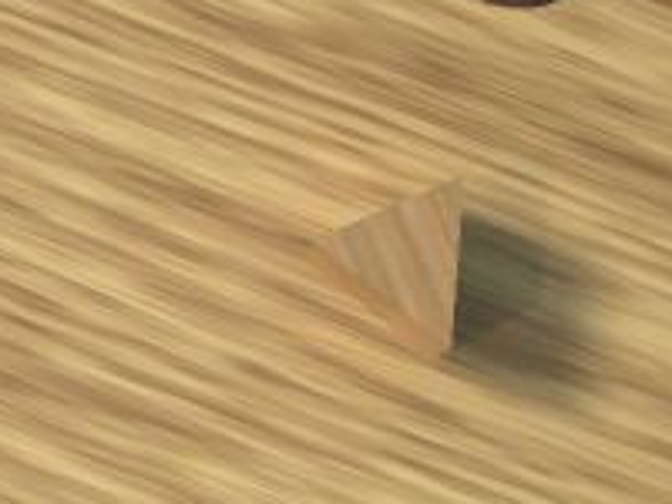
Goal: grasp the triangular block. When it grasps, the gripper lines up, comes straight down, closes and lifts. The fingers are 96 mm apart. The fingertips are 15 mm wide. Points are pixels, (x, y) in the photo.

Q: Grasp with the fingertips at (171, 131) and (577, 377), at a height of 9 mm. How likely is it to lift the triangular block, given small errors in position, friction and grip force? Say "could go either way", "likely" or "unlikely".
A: could go either way
